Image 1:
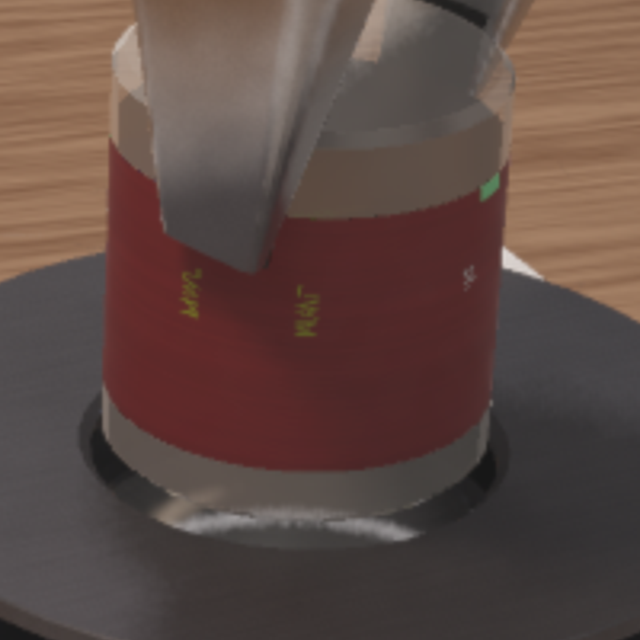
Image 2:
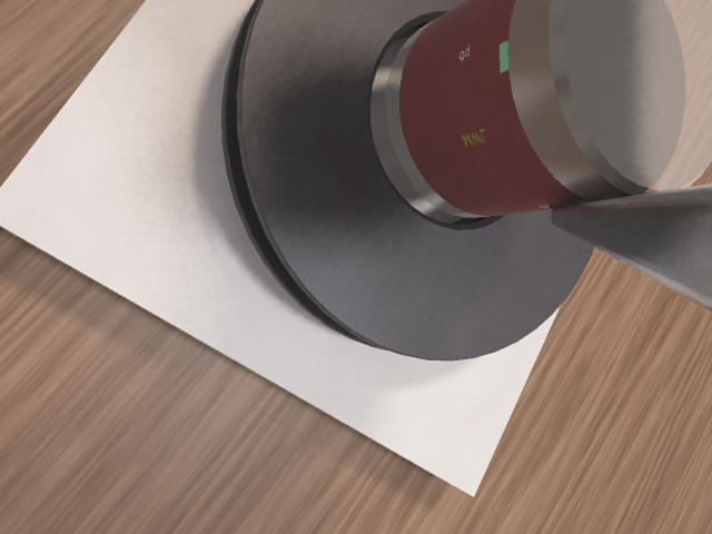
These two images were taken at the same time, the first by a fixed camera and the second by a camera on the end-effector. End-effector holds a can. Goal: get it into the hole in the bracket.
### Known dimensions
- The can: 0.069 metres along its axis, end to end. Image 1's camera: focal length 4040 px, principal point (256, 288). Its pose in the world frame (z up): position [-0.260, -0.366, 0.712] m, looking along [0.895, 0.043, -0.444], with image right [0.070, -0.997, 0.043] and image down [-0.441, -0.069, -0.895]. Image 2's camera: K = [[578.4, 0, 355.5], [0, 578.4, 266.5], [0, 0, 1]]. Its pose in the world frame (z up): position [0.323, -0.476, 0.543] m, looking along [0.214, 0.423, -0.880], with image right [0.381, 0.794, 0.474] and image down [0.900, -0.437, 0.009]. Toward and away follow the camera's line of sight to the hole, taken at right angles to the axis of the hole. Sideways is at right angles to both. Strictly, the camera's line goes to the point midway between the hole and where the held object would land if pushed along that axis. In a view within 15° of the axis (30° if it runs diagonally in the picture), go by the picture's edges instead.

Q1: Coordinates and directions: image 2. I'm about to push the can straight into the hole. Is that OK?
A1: Yes. It's lined up and straight, so guide it straight in.
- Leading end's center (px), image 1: (294, 432)
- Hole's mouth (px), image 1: (294, 440)
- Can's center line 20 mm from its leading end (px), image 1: (299, 326)
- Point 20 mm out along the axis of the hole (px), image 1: (300, 334)
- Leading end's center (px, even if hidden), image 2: (464, 120)
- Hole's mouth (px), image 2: (461, 121)
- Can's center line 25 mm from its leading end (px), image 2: (519, 102)
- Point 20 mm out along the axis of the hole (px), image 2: (503, 107)
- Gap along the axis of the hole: 1.6 mm
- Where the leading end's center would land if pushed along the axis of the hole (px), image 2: (461, 121)
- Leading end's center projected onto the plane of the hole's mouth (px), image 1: (293, 440)
